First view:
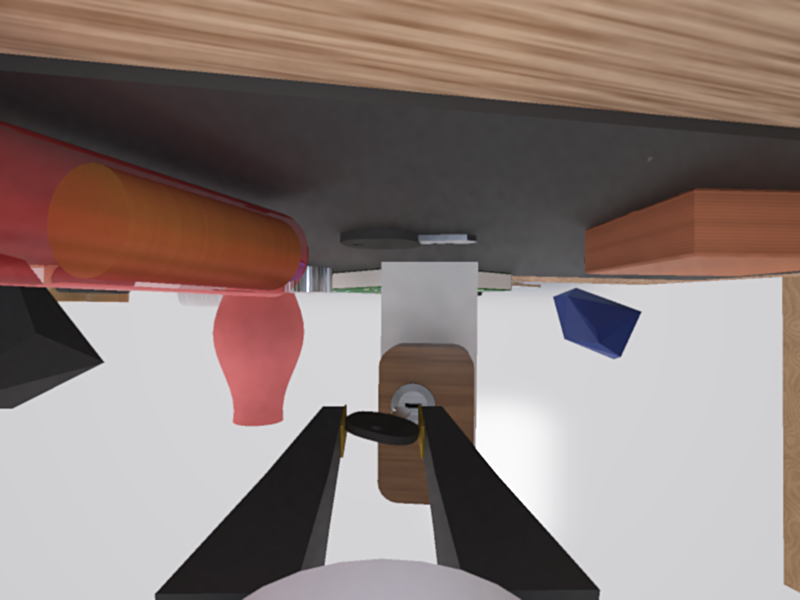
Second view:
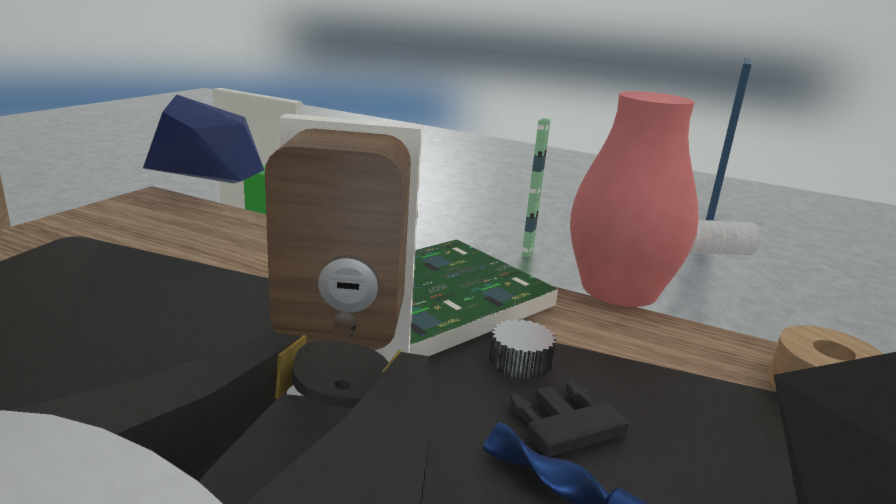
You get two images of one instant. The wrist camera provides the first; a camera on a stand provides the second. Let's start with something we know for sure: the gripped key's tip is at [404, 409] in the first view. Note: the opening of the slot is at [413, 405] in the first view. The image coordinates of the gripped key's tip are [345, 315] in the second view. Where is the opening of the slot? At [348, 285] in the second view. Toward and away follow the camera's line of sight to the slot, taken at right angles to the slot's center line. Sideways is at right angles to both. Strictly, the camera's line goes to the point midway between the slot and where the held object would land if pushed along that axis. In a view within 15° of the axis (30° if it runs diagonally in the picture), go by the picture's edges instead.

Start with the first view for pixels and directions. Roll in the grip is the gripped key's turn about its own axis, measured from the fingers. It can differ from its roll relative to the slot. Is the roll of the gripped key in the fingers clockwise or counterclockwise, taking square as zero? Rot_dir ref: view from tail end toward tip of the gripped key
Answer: clockwise
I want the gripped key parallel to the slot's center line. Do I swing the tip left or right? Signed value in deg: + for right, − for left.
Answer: -9
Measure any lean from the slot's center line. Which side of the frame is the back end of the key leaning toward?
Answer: Left
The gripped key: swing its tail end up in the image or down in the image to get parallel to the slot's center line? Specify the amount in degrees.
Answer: 0 degrees
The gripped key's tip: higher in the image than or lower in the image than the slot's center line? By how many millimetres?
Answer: higher, 1.9 mm
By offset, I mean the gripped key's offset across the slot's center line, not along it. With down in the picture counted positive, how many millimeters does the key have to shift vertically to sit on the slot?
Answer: 1.9 mm
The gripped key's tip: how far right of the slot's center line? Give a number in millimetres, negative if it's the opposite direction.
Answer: -2.4
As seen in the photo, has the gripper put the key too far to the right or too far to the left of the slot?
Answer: It has put it too far to the left.
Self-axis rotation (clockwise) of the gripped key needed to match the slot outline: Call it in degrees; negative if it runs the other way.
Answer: -10
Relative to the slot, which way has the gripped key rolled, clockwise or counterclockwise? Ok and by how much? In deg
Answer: clockwise, 10 degrees
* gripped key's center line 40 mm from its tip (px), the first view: [374, 433]
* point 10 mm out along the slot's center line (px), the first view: [411, 410]
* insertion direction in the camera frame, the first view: [0.10, 0.02, 1.00]
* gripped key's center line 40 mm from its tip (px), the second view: [341, 393]
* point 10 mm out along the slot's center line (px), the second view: [342, 299]
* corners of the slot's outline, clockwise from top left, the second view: [336, 281], [359, 283], [359, 289], [336, 288]
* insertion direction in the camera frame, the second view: [0.03, -0.37, 0.93]
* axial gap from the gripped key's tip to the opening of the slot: 16.7 mm
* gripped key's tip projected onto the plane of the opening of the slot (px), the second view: [355, 291]
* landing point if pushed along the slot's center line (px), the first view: [407, 401]
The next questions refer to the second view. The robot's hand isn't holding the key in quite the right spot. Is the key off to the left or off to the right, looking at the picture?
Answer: It's off to the right.
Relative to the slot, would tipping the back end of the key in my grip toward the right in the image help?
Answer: No
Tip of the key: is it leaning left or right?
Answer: Left.
